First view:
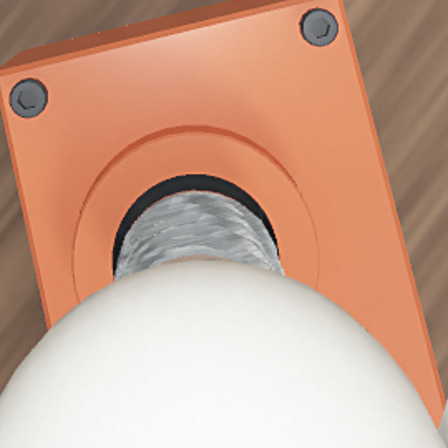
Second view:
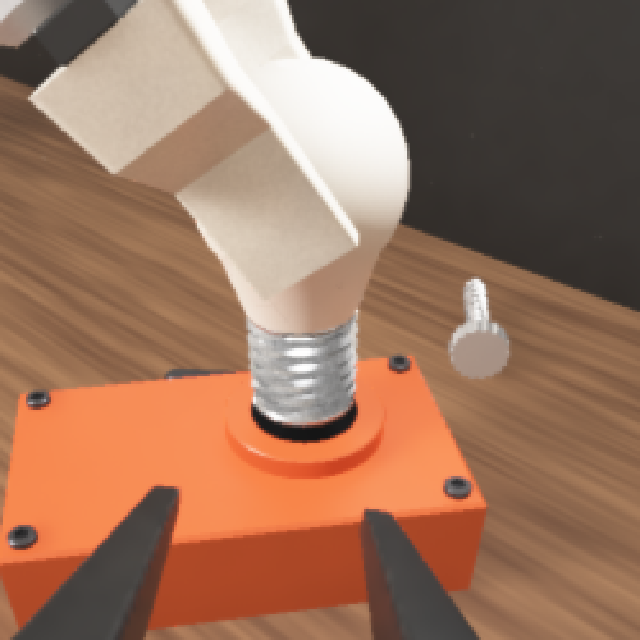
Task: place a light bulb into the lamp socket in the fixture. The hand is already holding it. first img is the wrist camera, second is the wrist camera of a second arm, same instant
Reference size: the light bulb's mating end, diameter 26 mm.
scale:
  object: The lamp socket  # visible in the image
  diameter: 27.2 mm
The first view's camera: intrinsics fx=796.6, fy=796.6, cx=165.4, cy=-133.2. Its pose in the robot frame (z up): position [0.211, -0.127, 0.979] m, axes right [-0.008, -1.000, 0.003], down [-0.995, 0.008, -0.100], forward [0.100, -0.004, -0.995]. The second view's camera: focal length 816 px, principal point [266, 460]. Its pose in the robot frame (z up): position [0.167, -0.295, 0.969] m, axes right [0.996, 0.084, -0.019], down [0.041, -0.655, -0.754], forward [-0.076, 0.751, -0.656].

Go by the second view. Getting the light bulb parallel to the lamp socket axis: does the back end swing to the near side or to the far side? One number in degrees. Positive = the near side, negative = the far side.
1

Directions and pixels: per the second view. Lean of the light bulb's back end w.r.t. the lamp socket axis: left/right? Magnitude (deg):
Left, 2°

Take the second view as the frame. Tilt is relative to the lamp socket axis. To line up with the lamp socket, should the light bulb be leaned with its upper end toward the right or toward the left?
Its upper end should be leaned toward the right.

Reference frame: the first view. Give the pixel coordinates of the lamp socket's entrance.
[195, 260]

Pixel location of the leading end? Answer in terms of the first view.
[197, 269]

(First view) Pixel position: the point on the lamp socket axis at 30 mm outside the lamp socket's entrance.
[205, 354]

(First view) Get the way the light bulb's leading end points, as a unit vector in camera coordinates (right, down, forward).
[0.02, 0.06, 1.00]

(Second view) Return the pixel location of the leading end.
[304, 397]

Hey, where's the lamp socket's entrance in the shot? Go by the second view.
[304, 408]

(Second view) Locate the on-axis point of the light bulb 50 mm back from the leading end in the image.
[298, 201]

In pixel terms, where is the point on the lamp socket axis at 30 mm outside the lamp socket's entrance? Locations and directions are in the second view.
[305, 303]

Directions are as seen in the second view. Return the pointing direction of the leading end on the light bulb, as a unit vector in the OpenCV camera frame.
[0.06, 0.77, 0.64]

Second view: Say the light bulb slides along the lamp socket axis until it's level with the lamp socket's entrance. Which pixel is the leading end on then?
[304, 409]

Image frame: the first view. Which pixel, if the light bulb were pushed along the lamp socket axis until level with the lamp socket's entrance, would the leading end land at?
[196, 260]
